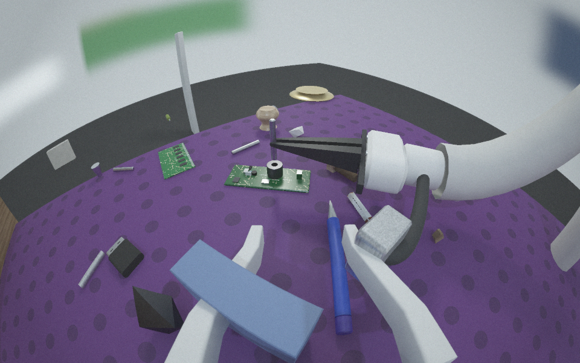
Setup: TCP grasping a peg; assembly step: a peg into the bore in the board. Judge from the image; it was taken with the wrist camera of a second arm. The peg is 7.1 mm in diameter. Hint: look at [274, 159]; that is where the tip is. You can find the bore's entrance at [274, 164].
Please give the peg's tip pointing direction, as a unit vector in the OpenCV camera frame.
[0.00, 0.77, 0.63]

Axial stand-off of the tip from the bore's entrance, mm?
11.6 mm

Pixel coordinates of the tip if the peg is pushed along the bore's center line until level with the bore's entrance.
[274, 166]

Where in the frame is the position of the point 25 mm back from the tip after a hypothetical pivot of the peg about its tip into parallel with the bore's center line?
[273, 141]

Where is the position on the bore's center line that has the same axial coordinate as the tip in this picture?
[274, 156]
